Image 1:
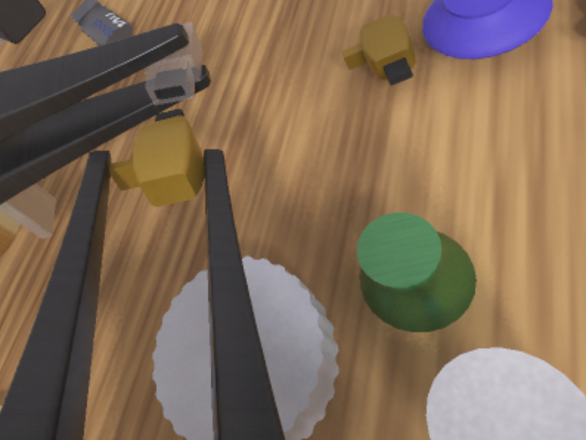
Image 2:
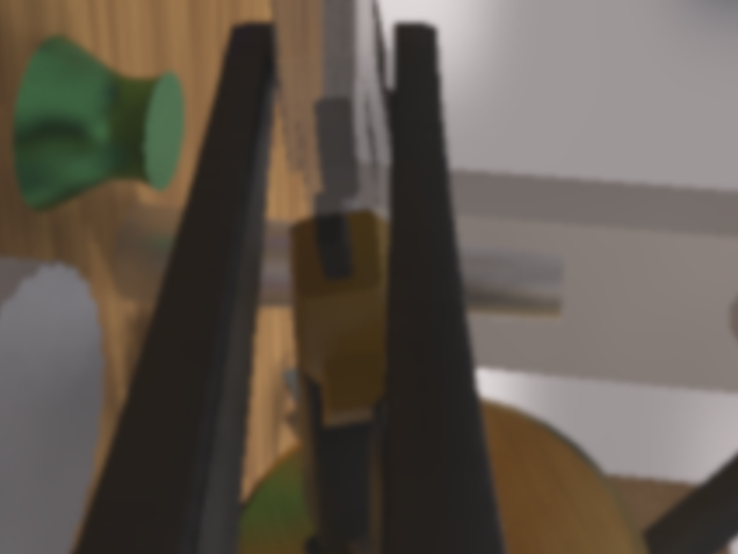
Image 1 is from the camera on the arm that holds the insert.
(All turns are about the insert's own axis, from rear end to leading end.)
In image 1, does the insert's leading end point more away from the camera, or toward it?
away
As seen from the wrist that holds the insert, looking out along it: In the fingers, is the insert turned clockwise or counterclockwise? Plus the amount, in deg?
18° counterclockwise
